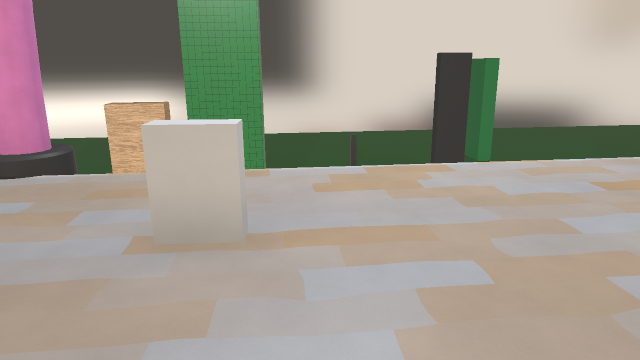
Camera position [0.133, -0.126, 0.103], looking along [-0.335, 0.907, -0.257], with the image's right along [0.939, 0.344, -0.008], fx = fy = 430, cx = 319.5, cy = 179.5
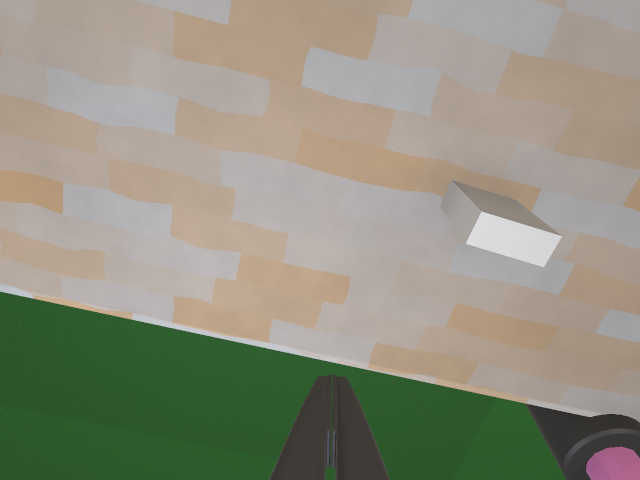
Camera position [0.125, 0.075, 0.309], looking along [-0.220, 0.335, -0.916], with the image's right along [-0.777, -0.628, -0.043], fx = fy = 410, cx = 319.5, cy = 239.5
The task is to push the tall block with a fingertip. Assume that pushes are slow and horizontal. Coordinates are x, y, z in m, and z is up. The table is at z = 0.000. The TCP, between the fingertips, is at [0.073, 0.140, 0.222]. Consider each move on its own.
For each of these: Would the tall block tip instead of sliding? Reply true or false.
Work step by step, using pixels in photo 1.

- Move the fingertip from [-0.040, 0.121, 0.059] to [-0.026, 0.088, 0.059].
Center of mass: [198, 181]
Path: [208, 134] to [195, 143]
The push is 0.059 m up, and the edge of the base is 0.011 m past the center of mass.
Tipping takes table friction over about 0.2, and most tables have more.
Answer: true

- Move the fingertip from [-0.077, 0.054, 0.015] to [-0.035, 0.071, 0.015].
Center of mass: [198, 181]
Path: [94, 219] to [171, 218]
The push is 0.015 m up, and the edge of the base is 0.027 m past the center of mass.
Tipping takes table friction over about 1.8, and most tables have less.
Answer: false

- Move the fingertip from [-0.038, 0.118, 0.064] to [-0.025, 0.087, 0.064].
Center of mass: [198, 181]
Path: [206, 126] to [194, 134]
The push is 0.064 m up, and the edge of the base is 0.011 m past the center of mass.
Tipping takes table friction over about 0.2, and most tables have more.
Answer: true

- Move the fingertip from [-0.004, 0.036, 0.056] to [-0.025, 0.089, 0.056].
Center of mass: [198, 181]
Path: [169, 168] to [197, 146]
The push is 0.056 m up, and the edge of the base is 0.011 m past the center of mass.
Tipping takes table friction over about 0.2, and most tables have more.
Answer: true
